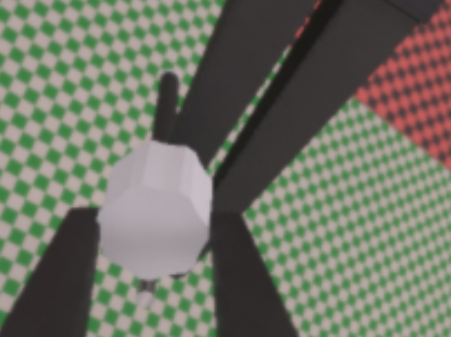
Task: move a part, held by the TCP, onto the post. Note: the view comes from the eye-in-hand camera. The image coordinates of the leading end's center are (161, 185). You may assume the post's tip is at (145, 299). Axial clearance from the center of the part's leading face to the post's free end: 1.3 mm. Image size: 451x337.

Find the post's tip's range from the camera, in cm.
20.8 cm
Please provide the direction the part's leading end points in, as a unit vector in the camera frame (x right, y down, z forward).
[-0.02, -0.48, 0.88]
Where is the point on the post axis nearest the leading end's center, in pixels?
(144, 302)
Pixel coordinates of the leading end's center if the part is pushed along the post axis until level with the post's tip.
(161, 182)
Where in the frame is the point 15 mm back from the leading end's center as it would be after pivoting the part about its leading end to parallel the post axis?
(157, 217)
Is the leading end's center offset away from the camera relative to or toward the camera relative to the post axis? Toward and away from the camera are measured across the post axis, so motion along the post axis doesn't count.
toward
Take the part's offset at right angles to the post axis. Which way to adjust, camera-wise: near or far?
Far.
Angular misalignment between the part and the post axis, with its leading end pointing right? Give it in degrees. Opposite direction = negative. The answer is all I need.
2
